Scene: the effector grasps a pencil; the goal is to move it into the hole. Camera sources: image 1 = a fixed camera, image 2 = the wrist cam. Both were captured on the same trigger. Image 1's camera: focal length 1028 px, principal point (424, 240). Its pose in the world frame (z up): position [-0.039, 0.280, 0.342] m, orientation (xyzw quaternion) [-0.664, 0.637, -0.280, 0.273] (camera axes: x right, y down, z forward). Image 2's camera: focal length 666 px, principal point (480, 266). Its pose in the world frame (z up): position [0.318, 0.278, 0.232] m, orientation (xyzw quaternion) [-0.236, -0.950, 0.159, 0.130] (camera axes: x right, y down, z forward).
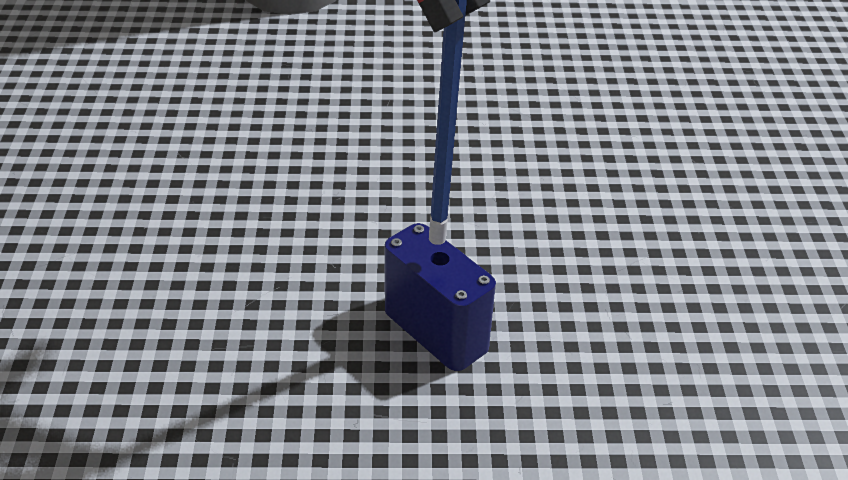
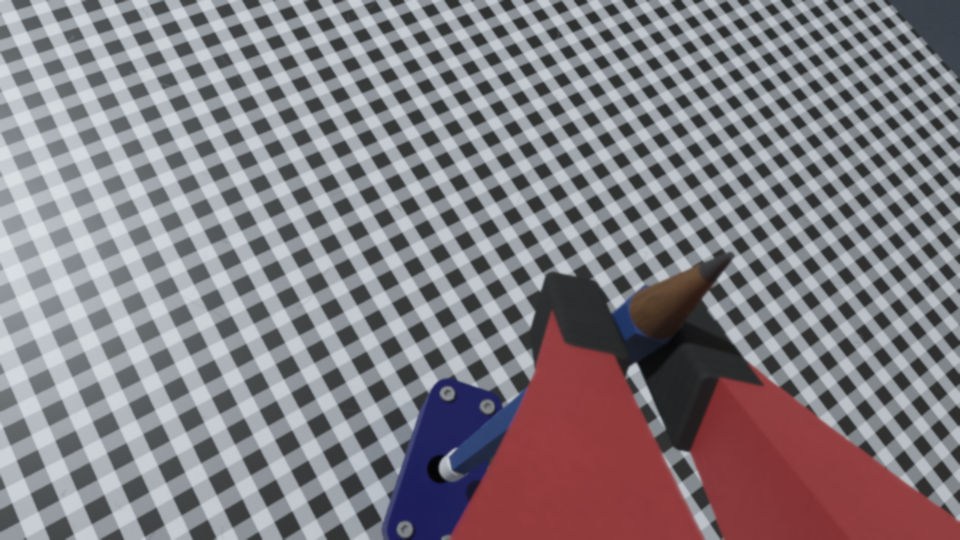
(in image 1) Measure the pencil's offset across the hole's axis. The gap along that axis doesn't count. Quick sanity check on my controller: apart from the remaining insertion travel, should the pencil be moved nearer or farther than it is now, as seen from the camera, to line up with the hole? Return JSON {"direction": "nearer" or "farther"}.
{"direction": "farther"}
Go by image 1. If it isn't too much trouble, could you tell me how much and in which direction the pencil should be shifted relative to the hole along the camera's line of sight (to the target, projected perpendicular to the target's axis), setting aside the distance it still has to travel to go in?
1 mm away from the camera
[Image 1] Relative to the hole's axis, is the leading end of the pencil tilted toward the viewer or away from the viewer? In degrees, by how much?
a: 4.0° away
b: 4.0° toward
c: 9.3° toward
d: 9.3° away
a
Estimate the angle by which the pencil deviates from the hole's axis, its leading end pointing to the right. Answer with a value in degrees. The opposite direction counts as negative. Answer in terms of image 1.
-1.2
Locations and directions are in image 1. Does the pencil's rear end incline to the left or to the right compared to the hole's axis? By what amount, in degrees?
Right, 1.2°
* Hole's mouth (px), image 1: (440, 258)
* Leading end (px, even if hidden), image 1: (437, 239)
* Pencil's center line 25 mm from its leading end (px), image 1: (440, 200)
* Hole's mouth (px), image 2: (440, 468)
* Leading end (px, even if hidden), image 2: (451, 468)
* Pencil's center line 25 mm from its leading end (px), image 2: (468, 455)
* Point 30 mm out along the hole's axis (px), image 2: (453, 459)
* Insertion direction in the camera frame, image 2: [-0.17, 0.36, 0.92]
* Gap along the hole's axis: 13 mm
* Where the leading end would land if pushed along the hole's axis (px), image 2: (446, 472)
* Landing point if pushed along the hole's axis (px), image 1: (436, 260)
